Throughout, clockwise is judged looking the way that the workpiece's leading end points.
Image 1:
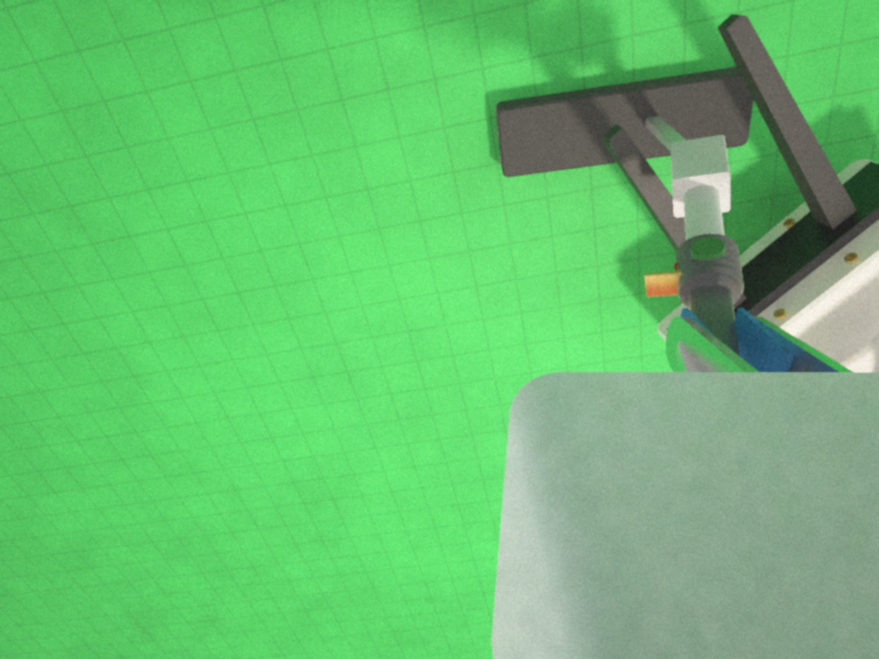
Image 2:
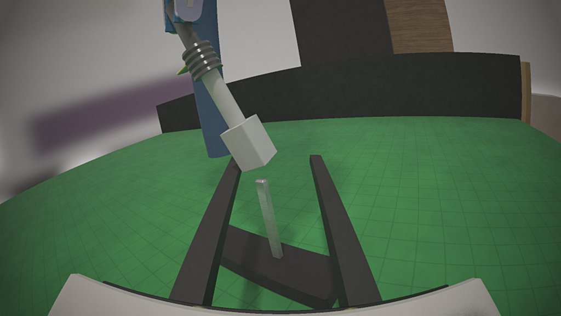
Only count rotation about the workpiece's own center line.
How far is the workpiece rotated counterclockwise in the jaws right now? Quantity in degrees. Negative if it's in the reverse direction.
20
